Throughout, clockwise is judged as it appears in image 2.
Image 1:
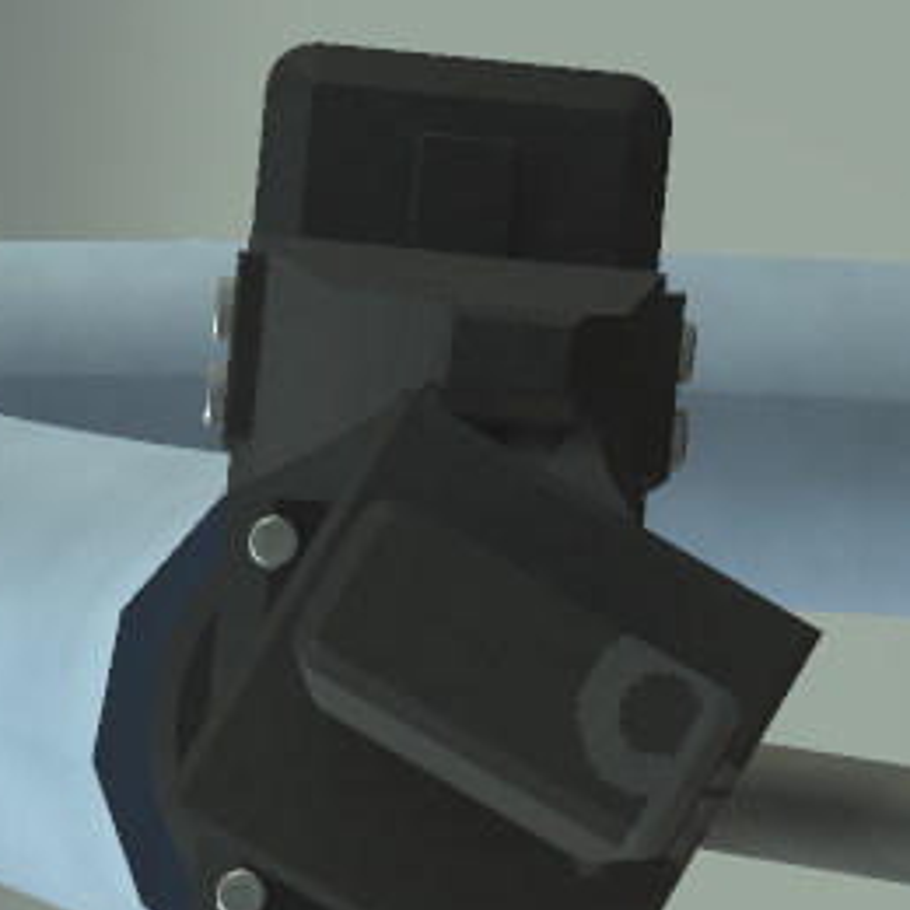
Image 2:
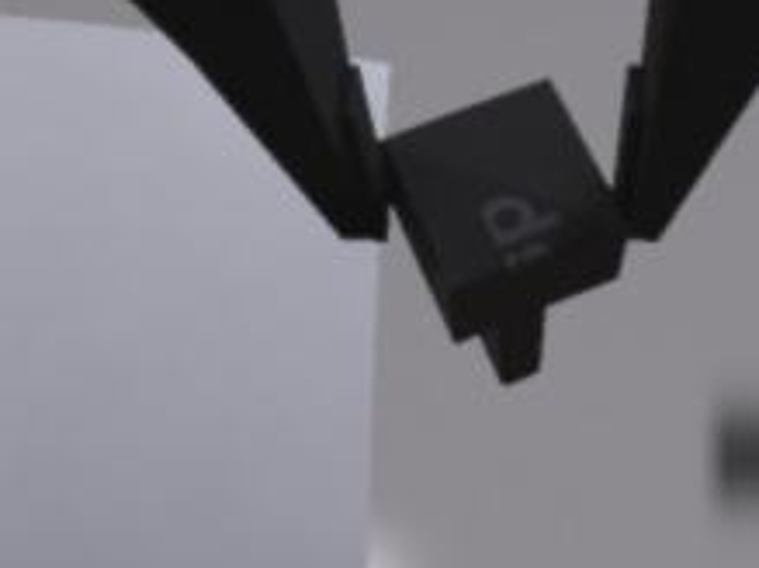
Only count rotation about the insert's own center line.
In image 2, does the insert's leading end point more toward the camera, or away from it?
away
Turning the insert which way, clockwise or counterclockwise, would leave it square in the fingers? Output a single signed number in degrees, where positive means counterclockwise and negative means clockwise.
-25
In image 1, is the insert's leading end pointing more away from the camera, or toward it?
toward
